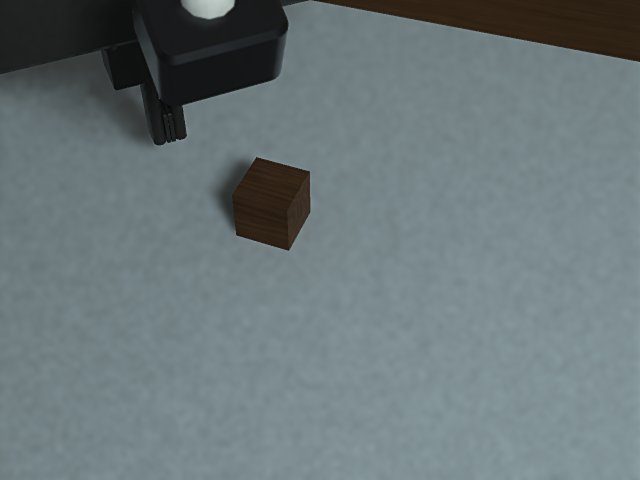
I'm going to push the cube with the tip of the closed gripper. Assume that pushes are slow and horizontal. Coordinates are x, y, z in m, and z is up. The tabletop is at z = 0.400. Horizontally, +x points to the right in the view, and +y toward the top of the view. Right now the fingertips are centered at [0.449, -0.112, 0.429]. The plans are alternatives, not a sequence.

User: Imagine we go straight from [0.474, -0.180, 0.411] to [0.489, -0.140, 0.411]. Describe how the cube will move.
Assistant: It slides along with almost no turn.

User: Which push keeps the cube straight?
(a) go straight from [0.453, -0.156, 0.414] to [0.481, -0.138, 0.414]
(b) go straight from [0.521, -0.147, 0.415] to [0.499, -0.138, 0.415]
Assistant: (b)

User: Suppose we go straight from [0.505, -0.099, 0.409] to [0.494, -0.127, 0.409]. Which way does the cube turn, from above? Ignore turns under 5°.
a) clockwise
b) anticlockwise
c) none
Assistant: c

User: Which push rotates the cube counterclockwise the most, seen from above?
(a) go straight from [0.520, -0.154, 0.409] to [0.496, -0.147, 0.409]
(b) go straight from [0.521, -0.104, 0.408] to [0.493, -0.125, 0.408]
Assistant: (b)

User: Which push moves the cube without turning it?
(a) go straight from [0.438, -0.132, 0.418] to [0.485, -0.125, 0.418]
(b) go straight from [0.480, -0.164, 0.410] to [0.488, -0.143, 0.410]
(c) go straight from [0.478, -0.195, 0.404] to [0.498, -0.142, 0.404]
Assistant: (b)

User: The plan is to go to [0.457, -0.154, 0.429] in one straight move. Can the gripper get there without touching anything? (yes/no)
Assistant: yes

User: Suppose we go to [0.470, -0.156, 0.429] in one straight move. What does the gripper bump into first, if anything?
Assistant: Nothing
